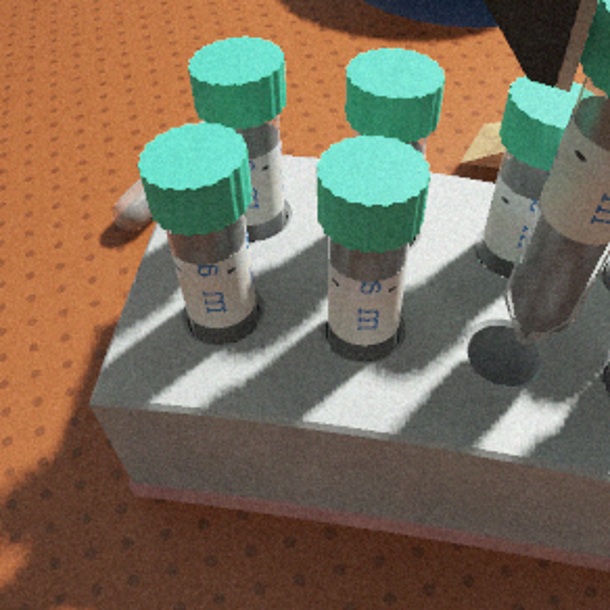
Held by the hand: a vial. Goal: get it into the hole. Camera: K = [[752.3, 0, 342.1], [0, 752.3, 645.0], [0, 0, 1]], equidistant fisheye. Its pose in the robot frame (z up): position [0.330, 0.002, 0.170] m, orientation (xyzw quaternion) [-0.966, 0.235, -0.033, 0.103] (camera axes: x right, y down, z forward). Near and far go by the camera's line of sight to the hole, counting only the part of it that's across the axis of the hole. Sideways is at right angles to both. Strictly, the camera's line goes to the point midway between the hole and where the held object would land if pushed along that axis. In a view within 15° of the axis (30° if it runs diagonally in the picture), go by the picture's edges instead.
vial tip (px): [524, 337]
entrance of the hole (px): [504, 352]
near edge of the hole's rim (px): [494, 380]
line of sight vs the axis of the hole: 37°
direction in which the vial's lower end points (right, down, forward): [-0.04, 0.17, 0.98]
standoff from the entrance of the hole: 2.8 mm
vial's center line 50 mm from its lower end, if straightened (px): [594, 153]
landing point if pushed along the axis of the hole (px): [521, 345]
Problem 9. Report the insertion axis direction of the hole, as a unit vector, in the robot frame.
[0.00, 0.00, -1.00]
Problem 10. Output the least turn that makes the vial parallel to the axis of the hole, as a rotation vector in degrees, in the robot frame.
[-3, 0, 0]
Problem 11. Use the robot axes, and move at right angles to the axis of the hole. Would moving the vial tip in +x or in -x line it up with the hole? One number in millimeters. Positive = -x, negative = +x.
4.1
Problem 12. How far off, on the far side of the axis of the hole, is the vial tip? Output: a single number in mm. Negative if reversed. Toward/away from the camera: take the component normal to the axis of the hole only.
3.2
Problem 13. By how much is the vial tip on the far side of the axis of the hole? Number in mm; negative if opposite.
3.2
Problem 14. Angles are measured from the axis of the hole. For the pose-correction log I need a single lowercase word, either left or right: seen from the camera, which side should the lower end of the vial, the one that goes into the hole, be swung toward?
right
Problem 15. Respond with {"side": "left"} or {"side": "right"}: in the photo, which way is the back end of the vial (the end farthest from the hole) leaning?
{"side": "right"}
